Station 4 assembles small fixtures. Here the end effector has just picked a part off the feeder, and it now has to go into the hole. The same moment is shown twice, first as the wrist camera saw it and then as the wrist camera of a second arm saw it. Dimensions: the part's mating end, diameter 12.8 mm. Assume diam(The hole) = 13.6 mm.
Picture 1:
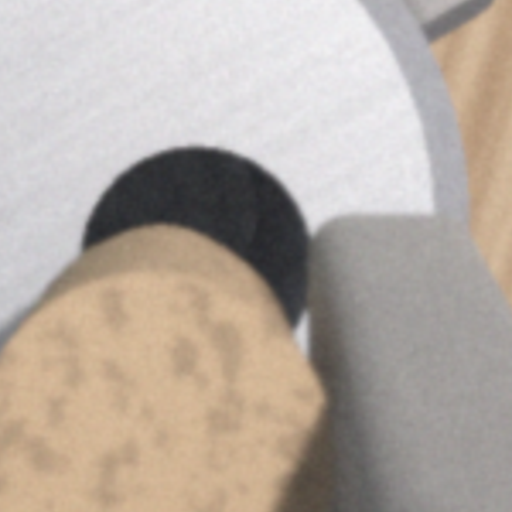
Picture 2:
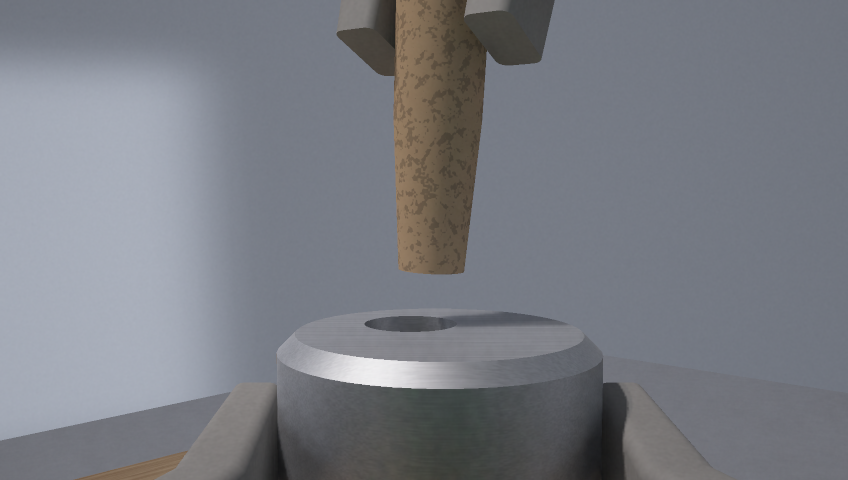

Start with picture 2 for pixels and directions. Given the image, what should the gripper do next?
Swing the part's tail end 2 deg left, pivoting on its leading end. Move the part 3 mm left and 1 mm towards the camera. Then slide it straight in.
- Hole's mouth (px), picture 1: (196, 264)
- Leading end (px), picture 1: (161, 315)
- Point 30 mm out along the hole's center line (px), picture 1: (230, 327)
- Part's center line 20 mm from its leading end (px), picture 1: (157, 366)
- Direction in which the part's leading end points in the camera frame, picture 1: [0.05, 0.09, 0.99]
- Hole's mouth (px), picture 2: (410, 323)
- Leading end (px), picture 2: (431, 270)
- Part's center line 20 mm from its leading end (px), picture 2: (437, 132)
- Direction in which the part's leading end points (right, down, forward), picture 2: [-0.04, 1.00, 0.08]
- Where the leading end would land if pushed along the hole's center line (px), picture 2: (431, 322)
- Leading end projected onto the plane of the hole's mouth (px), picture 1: (155, 299)
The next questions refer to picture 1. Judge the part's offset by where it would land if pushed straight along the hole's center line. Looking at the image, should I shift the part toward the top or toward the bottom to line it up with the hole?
Shift it toward the top of the image.
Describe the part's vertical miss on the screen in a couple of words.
Too far down
